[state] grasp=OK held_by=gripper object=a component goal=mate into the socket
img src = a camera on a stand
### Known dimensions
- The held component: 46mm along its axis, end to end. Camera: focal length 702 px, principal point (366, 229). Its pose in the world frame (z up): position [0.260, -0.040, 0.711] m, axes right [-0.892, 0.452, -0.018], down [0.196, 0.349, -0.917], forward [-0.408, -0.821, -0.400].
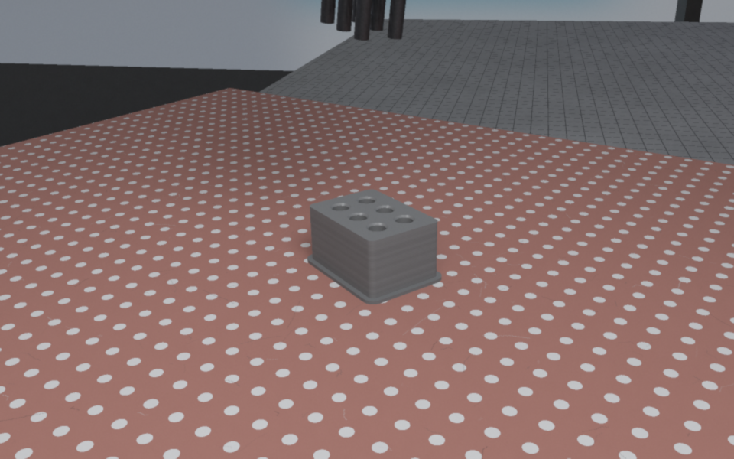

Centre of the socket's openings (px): (371, 212)
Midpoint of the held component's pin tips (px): (360, 29)
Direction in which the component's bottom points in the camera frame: [-0.09, 0.89, 0.45]
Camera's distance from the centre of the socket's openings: 26.0 cm
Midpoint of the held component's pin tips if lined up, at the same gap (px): (368, 27)
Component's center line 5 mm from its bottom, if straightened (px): (359, 13)
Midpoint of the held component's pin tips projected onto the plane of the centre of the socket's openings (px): (364, 218)
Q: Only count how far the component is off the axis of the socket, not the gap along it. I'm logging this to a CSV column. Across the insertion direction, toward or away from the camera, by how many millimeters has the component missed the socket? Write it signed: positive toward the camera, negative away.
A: 5.1
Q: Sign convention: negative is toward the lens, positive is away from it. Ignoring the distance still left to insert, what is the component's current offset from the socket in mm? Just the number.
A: -5.1
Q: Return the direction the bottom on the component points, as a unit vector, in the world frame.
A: [0.07, -0.10, -0.99]
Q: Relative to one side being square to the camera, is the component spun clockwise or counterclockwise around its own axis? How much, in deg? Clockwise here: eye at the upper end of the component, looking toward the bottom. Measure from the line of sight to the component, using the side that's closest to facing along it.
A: Counterclockwise, 29°
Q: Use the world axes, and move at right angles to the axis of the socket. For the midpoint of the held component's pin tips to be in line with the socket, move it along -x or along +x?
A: -x
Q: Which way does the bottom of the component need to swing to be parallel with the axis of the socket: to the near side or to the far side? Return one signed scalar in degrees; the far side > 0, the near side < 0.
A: -3
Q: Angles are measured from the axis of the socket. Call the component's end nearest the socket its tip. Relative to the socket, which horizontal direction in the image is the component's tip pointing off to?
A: Left
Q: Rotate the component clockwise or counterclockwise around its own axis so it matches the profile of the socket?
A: Counterclockwise
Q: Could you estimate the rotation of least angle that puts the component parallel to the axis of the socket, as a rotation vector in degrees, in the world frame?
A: [6, 4, 0]
